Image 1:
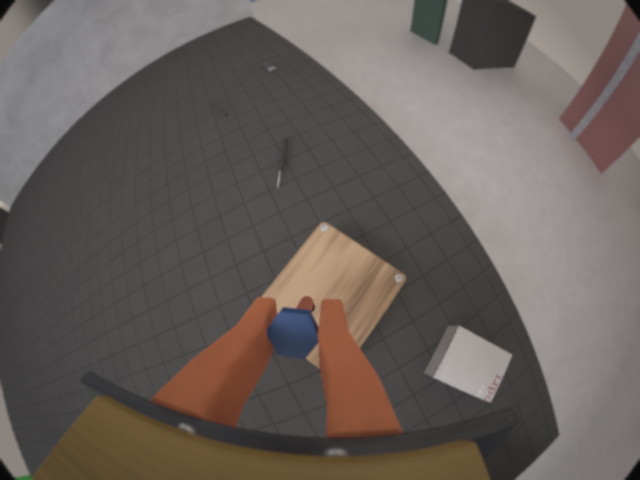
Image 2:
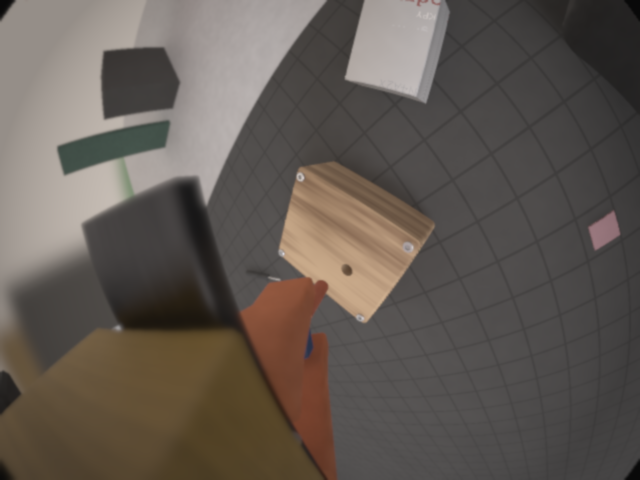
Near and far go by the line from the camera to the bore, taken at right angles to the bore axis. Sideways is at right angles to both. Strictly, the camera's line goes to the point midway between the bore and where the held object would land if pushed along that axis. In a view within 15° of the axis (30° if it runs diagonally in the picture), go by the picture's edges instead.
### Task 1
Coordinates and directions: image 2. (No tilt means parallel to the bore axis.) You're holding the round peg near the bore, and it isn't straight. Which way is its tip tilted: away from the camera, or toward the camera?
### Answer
away
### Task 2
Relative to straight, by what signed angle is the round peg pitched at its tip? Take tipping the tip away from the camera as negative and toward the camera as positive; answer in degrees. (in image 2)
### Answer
-18°
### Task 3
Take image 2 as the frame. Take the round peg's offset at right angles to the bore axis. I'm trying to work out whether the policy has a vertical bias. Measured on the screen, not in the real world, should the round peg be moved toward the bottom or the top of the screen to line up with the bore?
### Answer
Bottom
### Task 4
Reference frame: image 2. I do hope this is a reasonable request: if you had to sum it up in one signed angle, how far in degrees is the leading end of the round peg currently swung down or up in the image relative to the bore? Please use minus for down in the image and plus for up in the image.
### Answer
+11°
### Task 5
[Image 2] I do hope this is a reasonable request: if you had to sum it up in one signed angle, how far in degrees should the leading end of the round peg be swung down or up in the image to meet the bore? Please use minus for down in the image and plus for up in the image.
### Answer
-11°
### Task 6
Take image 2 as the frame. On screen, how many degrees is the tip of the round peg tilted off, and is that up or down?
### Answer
11°, up
